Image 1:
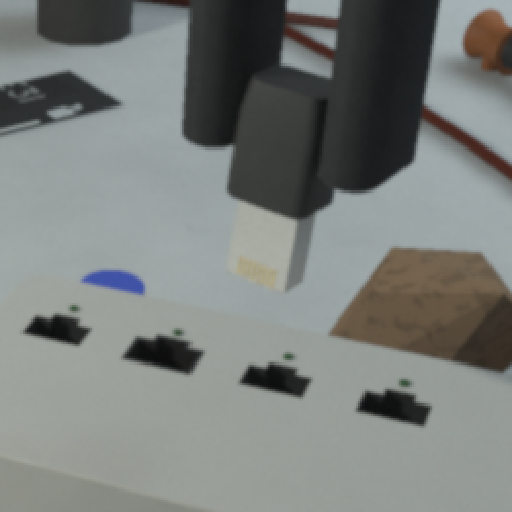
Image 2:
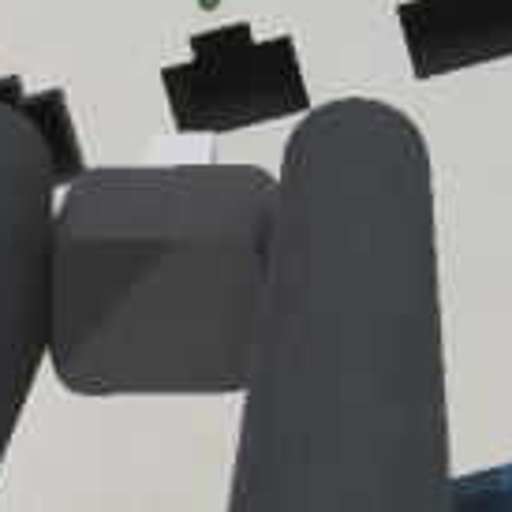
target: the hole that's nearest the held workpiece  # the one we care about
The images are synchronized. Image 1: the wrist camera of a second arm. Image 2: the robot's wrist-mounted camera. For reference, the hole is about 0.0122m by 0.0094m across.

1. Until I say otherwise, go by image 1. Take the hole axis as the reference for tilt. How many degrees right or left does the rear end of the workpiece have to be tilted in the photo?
4° left.
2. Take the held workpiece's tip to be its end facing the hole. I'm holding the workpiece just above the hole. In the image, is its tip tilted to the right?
No
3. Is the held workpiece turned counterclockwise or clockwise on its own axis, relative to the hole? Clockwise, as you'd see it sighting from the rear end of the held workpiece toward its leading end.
Clockwise
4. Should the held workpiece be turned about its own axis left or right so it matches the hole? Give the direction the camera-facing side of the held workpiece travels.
Right
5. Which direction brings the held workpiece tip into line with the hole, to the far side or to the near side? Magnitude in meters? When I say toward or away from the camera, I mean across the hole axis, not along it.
0.002 m to the far side
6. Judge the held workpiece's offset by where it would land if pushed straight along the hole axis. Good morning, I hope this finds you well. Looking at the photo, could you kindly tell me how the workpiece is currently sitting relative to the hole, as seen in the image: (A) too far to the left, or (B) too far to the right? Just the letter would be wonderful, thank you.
A
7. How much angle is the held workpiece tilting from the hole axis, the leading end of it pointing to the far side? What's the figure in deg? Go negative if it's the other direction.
-3
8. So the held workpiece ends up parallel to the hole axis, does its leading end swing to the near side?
No
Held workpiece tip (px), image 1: [264, 277]
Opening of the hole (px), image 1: [275, 381]
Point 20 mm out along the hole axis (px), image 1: [286, 287]
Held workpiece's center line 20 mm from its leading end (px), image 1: [283, 171]
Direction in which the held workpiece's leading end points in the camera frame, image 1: [-0.06, 0.83, 0.55]
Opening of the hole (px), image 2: [235, 89]
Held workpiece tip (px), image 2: [185, 200]
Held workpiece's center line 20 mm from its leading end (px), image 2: [171, 259]
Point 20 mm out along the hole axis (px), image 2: [220, 149]
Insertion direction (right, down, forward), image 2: [-0.01, -0.19, 0.98]
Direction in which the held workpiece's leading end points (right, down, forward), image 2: [-0.04, -0.11, 0.99]
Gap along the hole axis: 0.023 m
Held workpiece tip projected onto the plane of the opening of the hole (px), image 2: [206, 126]
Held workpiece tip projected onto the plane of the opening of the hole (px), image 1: [253, 384]
